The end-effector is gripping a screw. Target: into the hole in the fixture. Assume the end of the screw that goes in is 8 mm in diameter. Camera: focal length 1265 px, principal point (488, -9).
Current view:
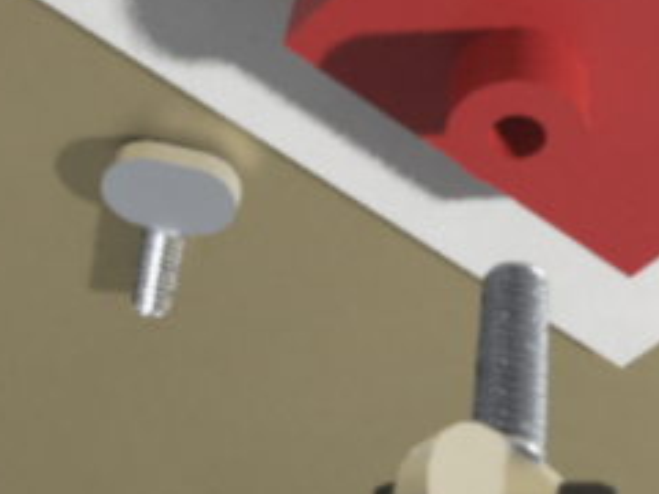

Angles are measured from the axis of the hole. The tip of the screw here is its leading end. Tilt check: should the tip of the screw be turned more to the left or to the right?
left

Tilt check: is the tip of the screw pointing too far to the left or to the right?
right

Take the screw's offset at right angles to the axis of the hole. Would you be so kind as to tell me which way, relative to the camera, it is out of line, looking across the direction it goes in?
Toward the camera

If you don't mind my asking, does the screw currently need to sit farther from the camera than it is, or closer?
farther

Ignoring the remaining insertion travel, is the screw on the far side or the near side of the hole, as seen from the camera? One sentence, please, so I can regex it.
It is on the near side.
